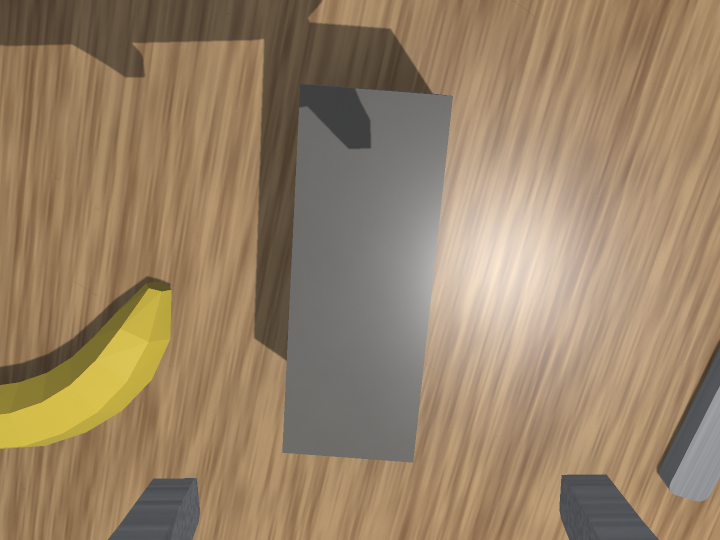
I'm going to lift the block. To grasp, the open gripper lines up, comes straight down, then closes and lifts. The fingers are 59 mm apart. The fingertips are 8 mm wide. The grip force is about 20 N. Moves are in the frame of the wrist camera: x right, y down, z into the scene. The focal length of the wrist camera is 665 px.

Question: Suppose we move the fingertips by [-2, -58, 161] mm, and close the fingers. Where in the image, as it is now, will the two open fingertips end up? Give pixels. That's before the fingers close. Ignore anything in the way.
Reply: [290, 218] and [436, 216]

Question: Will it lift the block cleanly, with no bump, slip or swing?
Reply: Yes

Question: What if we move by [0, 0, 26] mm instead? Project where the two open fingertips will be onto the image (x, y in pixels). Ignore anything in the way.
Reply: [229, 452] and [521, 449]

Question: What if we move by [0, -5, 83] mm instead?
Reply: [266, 379] and [471, 377]

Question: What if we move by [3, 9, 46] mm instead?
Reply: [258, 467] and [512, 465]

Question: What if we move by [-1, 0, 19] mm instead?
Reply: [219, 462] and [527, 459]
